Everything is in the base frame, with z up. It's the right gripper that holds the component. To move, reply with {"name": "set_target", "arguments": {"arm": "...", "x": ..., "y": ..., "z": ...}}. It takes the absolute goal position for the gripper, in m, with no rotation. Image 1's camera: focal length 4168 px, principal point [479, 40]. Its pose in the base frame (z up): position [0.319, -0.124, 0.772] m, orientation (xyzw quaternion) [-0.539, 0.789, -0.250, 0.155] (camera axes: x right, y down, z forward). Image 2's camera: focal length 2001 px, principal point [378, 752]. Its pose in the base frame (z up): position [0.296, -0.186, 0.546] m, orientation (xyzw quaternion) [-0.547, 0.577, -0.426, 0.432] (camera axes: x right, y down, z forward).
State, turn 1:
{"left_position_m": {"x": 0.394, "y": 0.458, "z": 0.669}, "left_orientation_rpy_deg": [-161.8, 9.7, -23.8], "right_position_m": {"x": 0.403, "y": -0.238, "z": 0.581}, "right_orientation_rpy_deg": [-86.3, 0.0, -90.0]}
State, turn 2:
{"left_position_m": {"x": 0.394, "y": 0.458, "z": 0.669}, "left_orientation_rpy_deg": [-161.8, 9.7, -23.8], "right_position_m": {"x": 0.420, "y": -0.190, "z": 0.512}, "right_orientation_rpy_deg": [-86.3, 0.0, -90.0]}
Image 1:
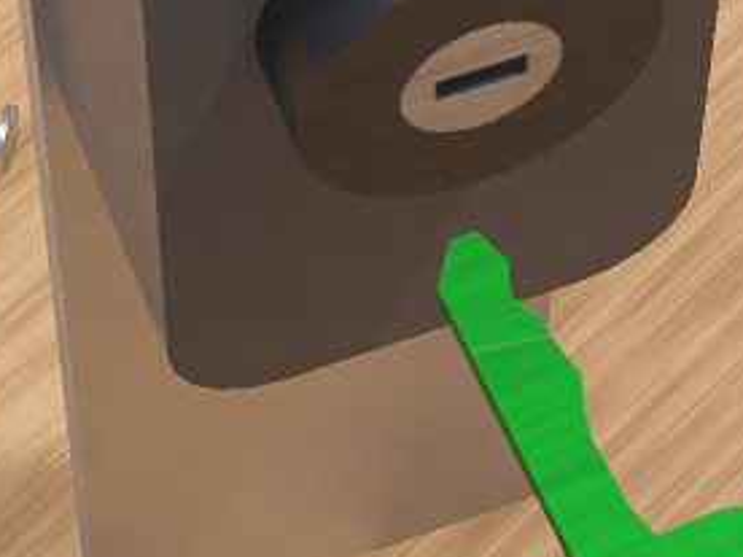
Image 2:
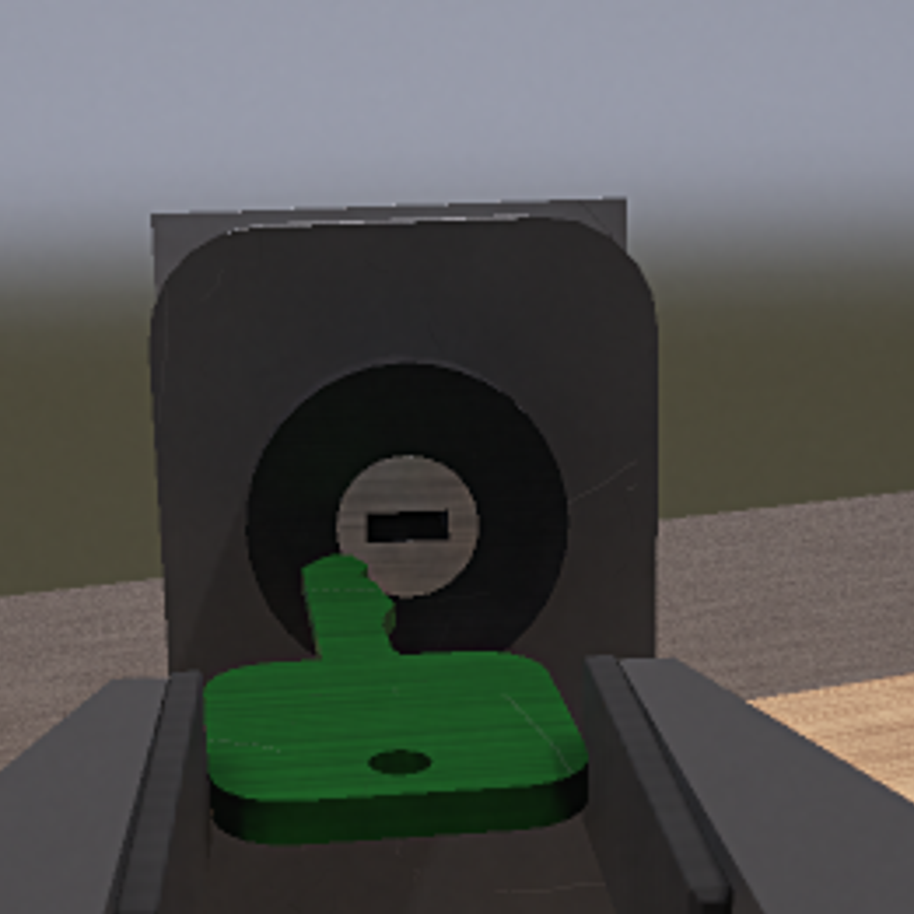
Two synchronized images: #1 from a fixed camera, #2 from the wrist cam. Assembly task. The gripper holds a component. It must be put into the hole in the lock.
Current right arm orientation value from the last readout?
[-86.3, 0.0, -90.0]
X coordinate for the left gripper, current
0.394 m
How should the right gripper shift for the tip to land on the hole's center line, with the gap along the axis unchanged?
{"name": "set_target", "arguments": {"arm": "right", "x": 0.420, "y": -0.196, "z": 0.513}}
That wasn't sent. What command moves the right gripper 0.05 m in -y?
{"name": "set_target", "arguments": {"arm": "right", "x": 0.420, "y": -0.240, "z": 0.512}}
